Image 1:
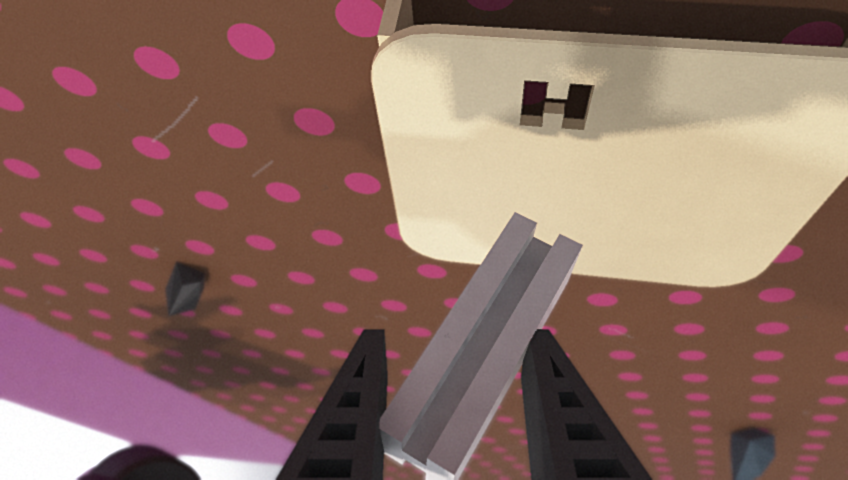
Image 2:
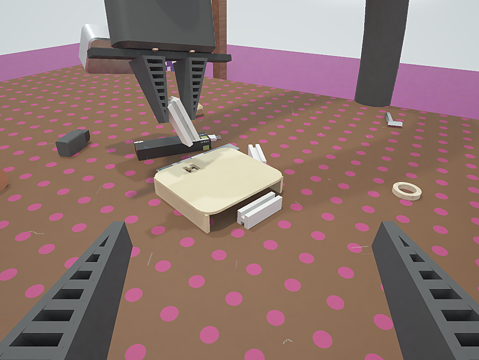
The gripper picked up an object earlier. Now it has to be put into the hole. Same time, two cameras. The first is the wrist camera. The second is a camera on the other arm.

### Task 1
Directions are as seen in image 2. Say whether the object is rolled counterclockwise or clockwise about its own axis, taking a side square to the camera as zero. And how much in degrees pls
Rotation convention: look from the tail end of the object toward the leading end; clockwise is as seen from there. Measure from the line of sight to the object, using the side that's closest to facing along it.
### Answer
Unclear from this view: probably between 4° counterclockwise and 37° counterclockwise. I'd look again from closer, or from another side.
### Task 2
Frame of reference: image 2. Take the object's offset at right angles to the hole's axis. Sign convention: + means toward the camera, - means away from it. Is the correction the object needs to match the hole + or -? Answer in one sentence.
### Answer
The correction is -.
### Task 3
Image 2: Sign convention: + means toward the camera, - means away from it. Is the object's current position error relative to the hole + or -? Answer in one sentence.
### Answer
The error is +.
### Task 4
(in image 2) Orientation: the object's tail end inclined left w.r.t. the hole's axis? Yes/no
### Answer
Yes
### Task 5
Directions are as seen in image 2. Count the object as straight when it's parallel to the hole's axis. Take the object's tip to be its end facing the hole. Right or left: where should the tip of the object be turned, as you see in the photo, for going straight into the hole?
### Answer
left
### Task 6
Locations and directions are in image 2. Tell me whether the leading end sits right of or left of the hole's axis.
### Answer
Right
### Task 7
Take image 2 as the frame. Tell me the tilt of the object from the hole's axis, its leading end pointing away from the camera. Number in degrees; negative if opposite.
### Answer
9
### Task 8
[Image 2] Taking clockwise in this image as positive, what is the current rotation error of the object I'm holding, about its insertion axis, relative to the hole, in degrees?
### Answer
+3°
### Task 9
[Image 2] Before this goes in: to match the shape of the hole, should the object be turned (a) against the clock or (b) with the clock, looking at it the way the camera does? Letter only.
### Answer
a
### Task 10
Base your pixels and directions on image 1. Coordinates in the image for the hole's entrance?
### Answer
[555, 106]
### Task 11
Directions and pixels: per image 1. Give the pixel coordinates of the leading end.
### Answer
[542, 248]
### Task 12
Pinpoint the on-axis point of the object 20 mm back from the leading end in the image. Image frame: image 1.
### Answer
[488, 337]
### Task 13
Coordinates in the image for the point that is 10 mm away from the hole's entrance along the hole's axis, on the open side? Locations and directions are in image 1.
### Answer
[552, 147]
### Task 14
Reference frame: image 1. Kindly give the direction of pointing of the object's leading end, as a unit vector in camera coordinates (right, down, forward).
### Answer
[0.51, -0.71, 0.47]
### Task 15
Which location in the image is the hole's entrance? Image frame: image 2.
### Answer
[191, 168]
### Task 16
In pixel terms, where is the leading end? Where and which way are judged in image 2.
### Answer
[191, 140]
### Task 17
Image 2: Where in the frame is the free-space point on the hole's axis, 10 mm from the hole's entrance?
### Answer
[190, 158]
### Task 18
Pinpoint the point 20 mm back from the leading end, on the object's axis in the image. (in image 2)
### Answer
[181, 123]
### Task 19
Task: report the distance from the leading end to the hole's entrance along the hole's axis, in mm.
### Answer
30
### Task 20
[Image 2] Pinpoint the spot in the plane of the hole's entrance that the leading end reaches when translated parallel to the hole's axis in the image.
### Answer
[192, 169]
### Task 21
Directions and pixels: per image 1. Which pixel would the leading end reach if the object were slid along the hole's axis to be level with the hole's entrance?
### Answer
[550, 117]
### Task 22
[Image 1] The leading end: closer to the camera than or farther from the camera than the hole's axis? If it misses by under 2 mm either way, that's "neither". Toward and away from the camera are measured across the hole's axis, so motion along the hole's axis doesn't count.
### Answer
Farther
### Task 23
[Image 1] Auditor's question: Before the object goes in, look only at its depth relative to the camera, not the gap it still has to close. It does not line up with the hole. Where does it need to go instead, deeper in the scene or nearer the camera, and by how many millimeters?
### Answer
Nearer the camera, 3 mm
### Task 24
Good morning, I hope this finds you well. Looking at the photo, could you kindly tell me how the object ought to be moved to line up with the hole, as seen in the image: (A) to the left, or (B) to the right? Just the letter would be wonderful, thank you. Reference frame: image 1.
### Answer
B
